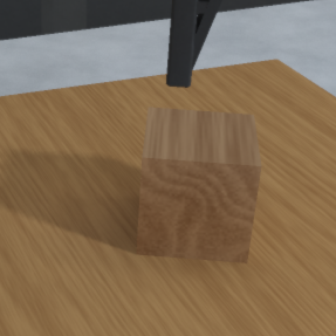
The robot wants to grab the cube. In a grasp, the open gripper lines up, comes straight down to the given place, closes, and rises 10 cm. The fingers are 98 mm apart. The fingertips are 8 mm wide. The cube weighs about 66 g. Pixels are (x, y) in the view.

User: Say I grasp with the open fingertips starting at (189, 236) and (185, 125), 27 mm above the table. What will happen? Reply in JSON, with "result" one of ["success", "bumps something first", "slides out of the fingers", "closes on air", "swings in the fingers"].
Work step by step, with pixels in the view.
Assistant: Way in: clear.
The fingers overlap it by 21 mm from their tips.
Width at the pads: 47 mm
Once gripped, the pads press on it head-on.
Weight: about 66 g
Center of mass: (196, 183), 4 mm horizontally from the middle of where it's gripped
The pads can hold that.
Answer: {"result": "success"}
